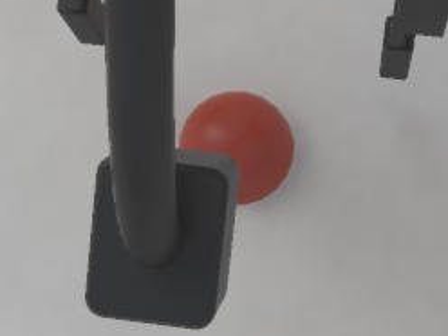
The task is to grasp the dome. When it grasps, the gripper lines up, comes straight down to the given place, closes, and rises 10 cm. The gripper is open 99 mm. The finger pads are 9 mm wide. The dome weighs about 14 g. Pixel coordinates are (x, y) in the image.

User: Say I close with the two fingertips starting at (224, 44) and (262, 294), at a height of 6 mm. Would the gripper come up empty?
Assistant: No
